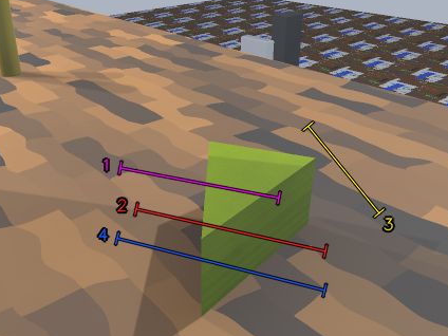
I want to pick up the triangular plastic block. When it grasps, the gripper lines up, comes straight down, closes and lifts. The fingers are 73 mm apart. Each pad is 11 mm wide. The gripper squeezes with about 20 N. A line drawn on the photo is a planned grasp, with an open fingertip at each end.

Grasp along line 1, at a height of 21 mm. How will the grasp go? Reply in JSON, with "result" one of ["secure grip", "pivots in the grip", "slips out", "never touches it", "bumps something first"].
{"result": "bumps something first"}
